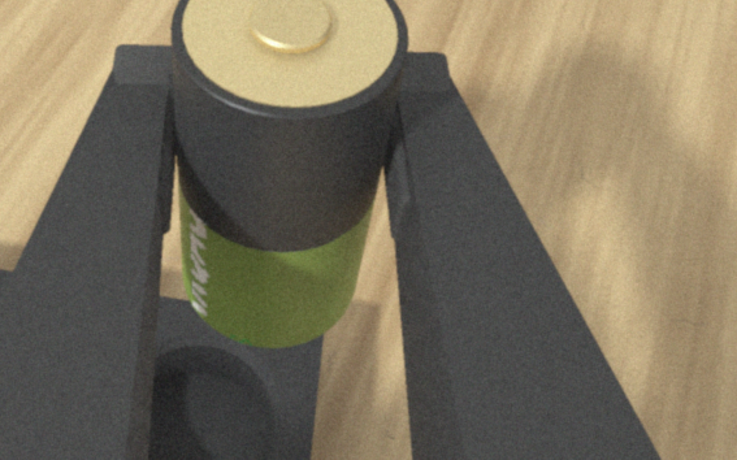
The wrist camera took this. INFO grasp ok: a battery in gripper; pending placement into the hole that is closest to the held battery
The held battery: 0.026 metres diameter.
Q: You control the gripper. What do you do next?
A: Tilt the battery's rear end 6° towards the camera, pivoting on its tip. Move the battery 10.1 mm left and 9.8 mm towards the camera. Then guide it straight in.
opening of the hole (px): [196, 418]
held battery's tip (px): [269, 267]
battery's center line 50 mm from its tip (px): [289, 25]
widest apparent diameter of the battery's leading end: 175 px
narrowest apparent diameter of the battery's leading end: 152 px
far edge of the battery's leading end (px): [272, 196]
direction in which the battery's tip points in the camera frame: [-0.02, 0.69, 0.73]
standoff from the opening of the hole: 43.6 mm
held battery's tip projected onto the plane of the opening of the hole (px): [255, 369]
